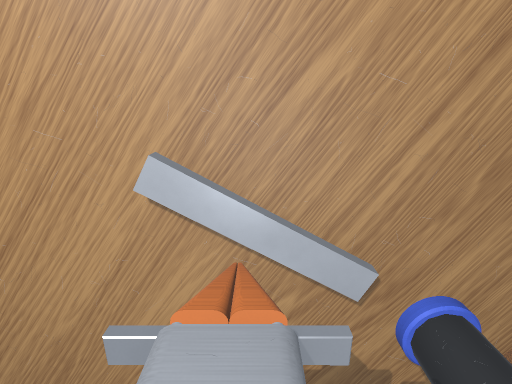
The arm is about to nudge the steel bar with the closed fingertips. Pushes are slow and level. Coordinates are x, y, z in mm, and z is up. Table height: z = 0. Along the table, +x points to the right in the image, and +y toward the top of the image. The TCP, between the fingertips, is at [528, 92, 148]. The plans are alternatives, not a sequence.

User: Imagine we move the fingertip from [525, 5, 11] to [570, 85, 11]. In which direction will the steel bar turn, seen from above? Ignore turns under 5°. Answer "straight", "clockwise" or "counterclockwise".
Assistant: counterclockwise

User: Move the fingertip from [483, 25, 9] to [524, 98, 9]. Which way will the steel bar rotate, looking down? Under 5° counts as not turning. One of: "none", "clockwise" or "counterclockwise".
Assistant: clockwise

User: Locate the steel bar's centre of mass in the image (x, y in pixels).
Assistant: [261, 230]

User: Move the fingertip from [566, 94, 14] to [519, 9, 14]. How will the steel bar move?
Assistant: It slides, and turns counterclockwise by about 25° (seen from above).

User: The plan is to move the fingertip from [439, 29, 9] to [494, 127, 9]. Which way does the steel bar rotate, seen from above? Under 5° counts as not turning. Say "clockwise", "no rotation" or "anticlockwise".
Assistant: clockwise

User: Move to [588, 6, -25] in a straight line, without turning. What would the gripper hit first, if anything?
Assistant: The steel bar

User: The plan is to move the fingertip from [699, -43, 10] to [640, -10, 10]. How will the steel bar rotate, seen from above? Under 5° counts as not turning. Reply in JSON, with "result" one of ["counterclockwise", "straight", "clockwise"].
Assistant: {"result": "straight"}

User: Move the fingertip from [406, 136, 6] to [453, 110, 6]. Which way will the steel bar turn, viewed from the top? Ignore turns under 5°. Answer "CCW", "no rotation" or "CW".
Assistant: no rotation

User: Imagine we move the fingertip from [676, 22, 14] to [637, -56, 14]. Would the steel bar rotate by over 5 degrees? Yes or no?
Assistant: Yes
